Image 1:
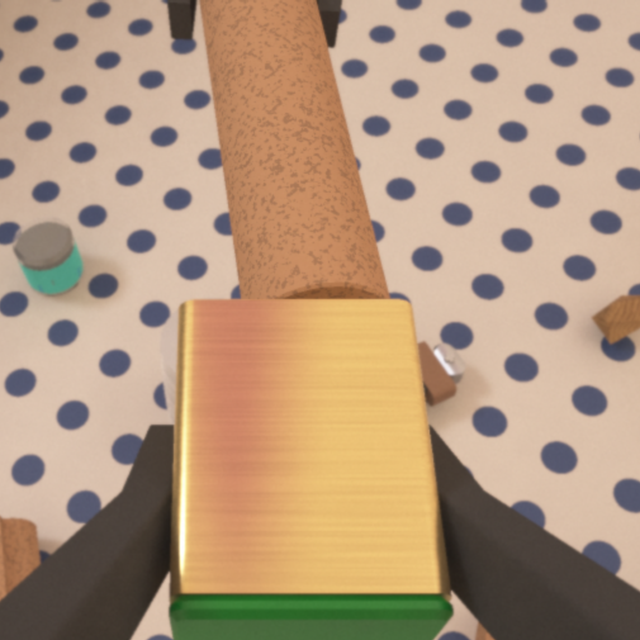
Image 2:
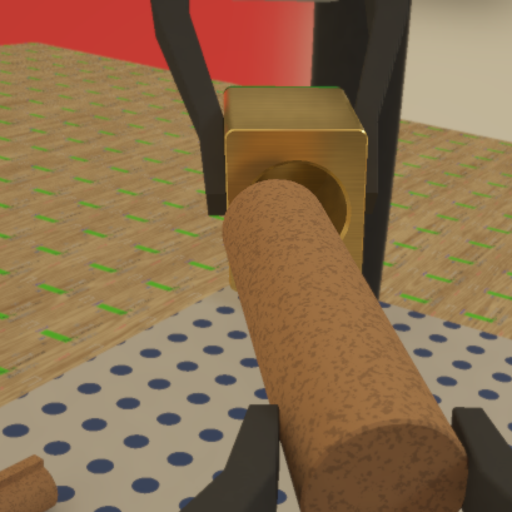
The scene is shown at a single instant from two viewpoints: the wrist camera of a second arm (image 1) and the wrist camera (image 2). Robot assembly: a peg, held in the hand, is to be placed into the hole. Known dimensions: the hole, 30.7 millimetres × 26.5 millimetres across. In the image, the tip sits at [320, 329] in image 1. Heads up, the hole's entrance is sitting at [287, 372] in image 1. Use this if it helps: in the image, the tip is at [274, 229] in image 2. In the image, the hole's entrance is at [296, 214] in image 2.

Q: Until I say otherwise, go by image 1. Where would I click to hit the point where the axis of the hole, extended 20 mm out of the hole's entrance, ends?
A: [283, 278]
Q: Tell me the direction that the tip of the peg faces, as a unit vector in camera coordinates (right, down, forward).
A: [0.10, 0.85, -0.52]
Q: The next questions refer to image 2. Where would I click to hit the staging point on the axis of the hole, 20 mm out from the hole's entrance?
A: [303, 243]
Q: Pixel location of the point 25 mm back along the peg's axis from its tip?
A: [292, 270]
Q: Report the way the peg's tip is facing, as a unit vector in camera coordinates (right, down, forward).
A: [-0.23, -0.50, 0.84]
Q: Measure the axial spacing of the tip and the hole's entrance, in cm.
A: 0.91 cm
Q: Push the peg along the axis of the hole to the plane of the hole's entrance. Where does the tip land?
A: [272, 216]
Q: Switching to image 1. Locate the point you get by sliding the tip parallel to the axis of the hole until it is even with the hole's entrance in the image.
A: [323, 374]
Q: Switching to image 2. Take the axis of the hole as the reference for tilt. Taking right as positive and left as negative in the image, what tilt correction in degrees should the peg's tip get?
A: 6°
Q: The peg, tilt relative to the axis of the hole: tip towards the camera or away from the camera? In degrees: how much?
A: towards, 1°
